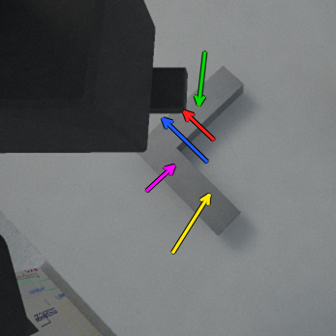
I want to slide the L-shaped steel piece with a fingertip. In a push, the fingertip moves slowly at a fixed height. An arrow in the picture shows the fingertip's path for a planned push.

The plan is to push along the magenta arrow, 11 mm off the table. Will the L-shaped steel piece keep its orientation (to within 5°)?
Yes
